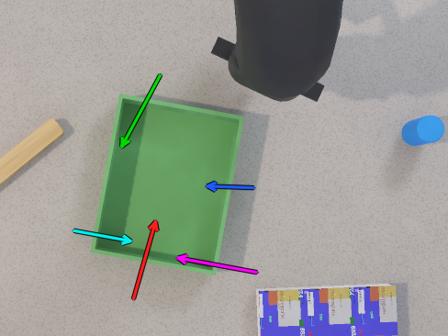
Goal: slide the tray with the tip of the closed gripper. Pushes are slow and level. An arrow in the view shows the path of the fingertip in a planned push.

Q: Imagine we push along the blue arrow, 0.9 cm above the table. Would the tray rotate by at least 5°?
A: No
